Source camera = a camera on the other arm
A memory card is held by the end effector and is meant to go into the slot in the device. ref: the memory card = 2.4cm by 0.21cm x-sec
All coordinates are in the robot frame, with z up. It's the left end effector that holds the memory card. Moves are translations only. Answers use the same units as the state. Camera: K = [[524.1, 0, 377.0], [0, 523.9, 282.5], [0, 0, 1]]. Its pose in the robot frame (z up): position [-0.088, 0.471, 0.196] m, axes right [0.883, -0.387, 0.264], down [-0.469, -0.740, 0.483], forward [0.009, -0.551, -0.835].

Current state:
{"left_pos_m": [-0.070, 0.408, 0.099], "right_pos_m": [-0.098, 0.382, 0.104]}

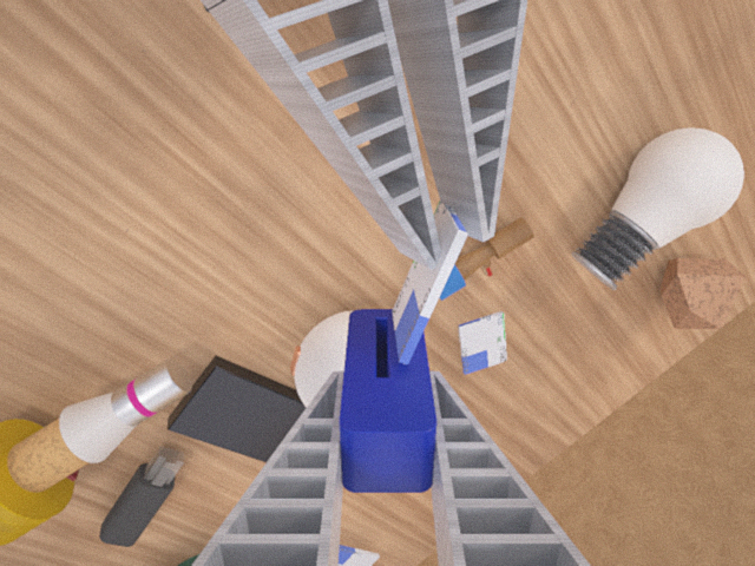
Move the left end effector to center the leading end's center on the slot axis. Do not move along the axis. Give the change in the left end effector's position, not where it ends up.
[-0.004, 0.002, 0.001]
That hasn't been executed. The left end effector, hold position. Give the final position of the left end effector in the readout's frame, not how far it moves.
[-0.070, 0.408, 0.099]
